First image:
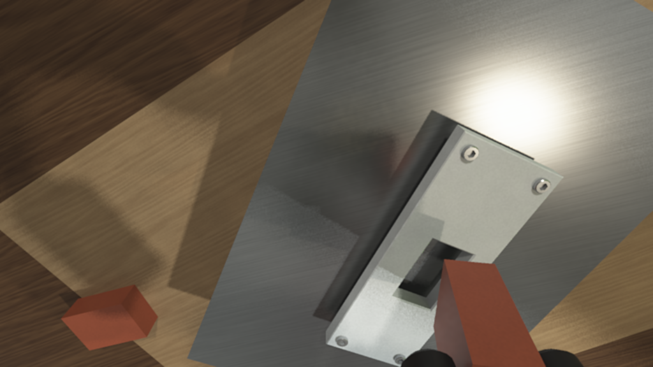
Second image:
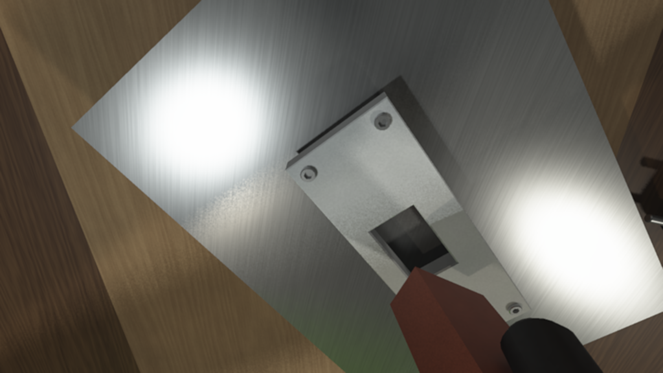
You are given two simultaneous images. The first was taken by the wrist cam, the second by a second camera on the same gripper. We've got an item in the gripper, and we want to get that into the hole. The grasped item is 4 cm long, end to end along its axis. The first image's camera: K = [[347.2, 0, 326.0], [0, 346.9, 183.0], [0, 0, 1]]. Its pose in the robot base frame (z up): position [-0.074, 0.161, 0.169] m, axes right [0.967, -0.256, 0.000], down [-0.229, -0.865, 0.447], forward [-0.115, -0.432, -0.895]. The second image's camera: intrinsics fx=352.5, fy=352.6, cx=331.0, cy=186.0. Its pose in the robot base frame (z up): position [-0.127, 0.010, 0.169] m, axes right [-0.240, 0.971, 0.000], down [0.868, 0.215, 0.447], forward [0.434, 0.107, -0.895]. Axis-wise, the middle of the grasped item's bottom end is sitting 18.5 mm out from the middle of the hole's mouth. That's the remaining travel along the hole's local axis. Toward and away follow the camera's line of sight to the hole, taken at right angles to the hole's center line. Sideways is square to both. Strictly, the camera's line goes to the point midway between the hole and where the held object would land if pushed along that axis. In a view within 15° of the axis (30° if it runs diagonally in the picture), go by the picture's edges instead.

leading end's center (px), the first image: x=462, y=296
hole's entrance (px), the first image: x=431, y=277
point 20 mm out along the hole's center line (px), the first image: x=447, y=316
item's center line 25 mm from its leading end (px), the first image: x=481, y=358
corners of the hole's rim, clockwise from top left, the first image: x=432, y=239, x=474, y=255, x=430, y=310, x=392, y=296
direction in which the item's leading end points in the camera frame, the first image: [0.15, -0.38, 0.91]
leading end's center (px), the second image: x=437, y=299
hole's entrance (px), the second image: x=414, y=247
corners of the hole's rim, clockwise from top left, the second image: x=369, y=232, x=413, y=205, x=456, y=262, x=415, y=285
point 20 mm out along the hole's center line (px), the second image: x=427, y=285
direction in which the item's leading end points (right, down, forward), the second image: [-0.14, -0.35, 0.93]
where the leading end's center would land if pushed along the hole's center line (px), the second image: x=424, y=264
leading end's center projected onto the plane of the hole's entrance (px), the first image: x=445, y=261
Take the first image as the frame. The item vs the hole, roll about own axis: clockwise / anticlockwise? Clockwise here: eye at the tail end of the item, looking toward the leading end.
anticlockwise
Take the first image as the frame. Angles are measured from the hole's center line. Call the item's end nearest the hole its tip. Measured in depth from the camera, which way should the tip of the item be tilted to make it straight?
Toward the camera
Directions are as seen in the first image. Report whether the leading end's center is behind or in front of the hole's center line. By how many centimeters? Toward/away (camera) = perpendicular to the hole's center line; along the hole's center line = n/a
in front, 0.5 cm
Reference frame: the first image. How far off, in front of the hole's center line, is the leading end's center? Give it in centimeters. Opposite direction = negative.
0.5
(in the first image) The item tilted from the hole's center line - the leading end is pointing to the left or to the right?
right
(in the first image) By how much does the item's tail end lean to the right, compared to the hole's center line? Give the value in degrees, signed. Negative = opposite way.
-6
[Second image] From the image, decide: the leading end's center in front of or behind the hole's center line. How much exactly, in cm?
behind, 0.9 cm
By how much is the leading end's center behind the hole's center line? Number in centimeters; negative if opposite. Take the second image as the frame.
0.9
